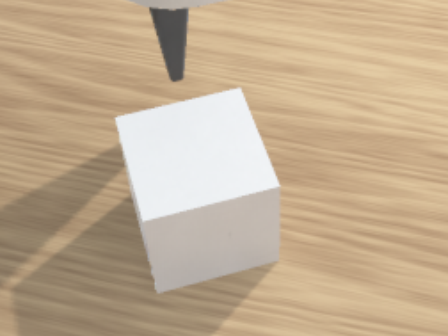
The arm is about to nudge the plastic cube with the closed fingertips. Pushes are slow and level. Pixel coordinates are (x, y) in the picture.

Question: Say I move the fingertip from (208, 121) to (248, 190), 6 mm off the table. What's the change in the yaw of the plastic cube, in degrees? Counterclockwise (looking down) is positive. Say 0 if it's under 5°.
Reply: -35
